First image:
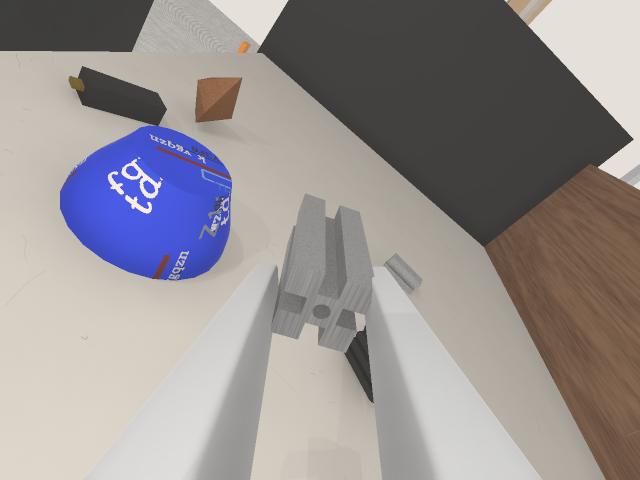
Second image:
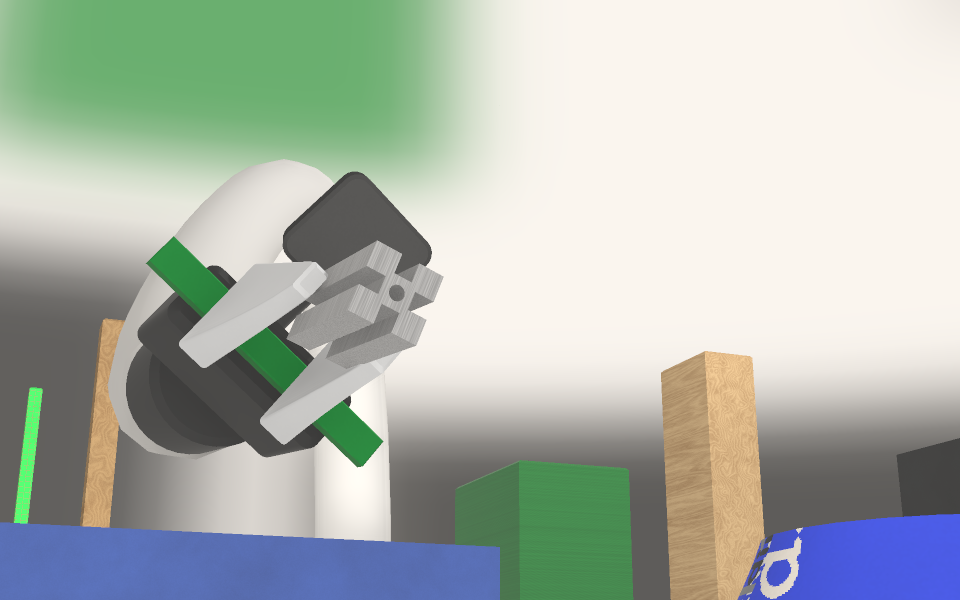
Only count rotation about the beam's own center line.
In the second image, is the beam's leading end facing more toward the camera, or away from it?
toward
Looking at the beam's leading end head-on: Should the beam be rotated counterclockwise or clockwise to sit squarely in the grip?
clockwise
